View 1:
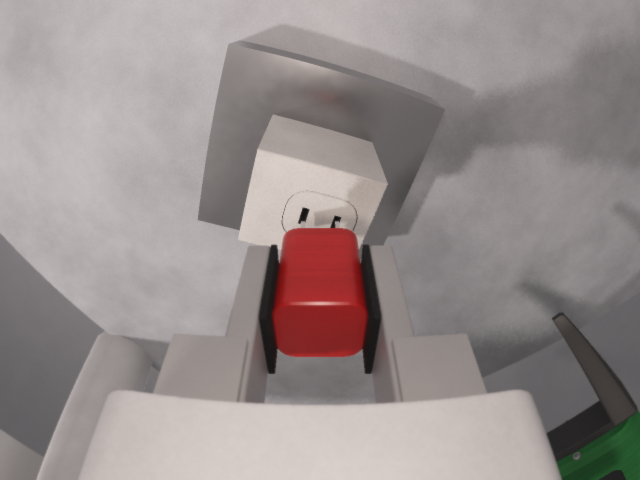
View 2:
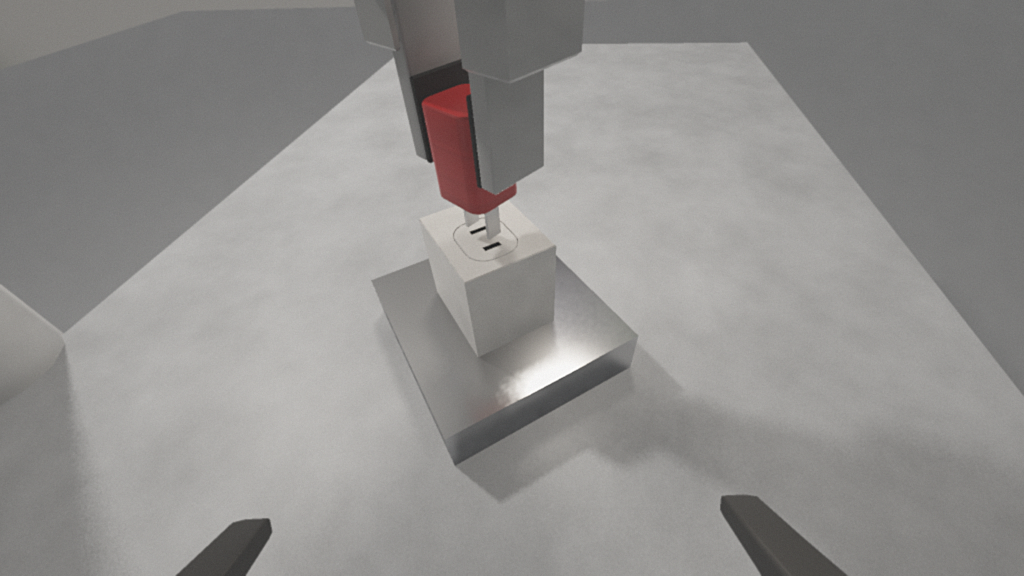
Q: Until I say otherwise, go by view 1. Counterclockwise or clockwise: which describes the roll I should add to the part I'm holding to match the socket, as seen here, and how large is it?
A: Clockwise, 17°.
